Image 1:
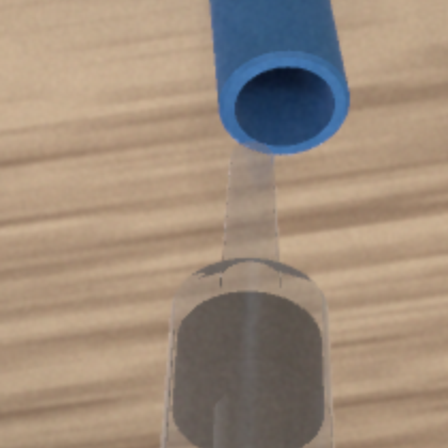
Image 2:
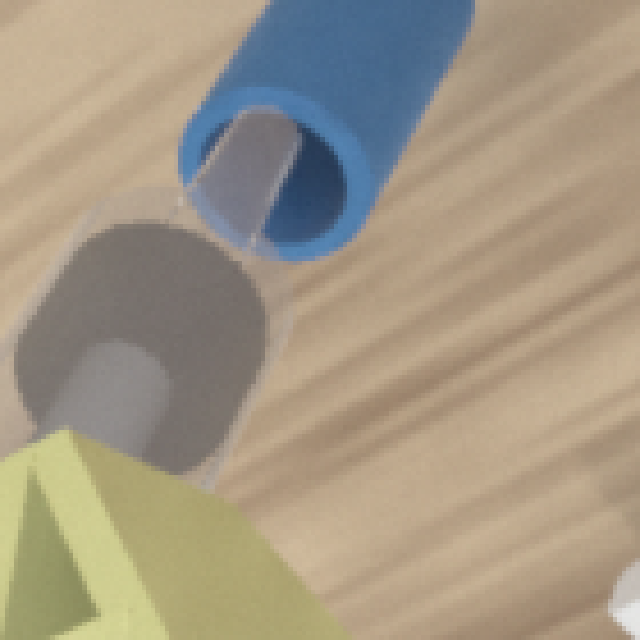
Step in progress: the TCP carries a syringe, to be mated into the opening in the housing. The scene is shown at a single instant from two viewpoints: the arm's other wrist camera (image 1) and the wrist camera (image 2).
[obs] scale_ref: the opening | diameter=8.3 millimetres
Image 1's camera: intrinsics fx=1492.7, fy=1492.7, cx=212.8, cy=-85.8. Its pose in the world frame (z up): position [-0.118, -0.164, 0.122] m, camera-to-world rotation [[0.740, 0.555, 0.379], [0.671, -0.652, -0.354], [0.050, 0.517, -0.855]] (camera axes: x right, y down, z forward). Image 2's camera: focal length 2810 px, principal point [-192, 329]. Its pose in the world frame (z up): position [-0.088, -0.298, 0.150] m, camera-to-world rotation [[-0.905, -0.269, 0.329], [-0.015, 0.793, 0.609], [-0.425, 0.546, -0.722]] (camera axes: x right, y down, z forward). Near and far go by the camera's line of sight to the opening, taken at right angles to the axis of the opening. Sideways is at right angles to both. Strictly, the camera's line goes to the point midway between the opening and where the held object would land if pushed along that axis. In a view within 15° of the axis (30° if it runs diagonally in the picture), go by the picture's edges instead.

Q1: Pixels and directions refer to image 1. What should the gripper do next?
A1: Swing the syringe's back end 5° to the right, pivoting on its tip. Shift the syringe 3.2 mm to the right and 2.8 mm toward the viewer. Then guide it straight in.
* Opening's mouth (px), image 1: [284, 107]
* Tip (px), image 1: [252, 158]
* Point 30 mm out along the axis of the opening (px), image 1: [327, 397]
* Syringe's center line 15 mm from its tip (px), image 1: [250, 297]
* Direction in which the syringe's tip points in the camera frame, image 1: [0.03, -0.54, 0.84]
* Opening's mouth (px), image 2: [272, 179]
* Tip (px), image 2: [265, 136]
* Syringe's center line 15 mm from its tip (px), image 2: [185, 275]
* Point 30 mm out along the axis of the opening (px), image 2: [71, 511]
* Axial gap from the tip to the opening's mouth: 2.5 mm
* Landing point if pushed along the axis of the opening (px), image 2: [280, 112]
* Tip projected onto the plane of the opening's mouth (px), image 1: [249, 138]
